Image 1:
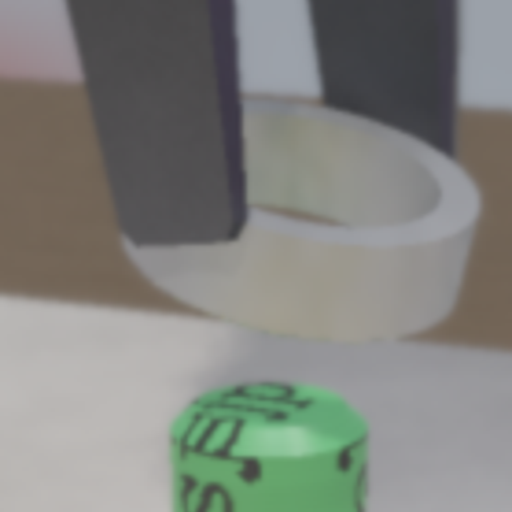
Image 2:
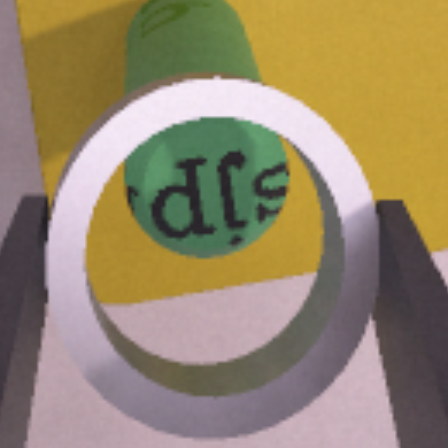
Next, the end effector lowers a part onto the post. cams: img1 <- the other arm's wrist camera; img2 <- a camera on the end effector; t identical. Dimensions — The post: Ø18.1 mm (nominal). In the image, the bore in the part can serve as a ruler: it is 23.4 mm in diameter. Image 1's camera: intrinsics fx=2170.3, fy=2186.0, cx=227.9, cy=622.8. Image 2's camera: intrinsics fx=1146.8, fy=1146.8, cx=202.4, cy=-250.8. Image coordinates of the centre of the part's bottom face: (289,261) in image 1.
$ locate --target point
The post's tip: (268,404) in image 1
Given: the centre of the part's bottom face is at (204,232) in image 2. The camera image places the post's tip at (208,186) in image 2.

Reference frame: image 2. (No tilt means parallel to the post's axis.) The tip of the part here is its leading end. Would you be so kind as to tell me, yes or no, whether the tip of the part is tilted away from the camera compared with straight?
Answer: Yes

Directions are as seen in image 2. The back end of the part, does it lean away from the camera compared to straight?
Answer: No

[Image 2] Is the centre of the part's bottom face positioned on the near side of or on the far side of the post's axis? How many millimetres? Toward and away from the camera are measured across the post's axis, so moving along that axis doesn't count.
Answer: Near side, 1.6 mm

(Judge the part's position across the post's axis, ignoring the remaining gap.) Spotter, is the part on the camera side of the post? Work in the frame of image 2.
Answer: Yes

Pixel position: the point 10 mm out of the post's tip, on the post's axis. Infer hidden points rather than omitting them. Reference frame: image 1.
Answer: (268,296)

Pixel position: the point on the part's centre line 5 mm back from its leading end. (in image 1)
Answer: (300,209)

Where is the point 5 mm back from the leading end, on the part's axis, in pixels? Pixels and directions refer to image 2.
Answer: (210,243)

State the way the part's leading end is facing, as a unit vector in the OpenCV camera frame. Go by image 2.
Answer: [-0.12, 0.20, 0.97]

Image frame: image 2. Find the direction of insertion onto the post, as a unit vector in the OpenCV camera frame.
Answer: [-0.07, -0.07, 1.00]

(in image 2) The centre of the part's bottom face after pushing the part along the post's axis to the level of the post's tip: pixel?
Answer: (196,174)

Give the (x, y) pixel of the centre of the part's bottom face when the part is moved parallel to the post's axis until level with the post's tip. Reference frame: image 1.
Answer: (289,403)

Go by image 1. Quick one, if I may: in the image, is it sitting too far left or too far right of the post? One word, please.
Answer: right

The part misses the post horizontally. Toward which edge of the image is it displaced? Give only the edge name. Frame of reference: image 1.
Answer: right
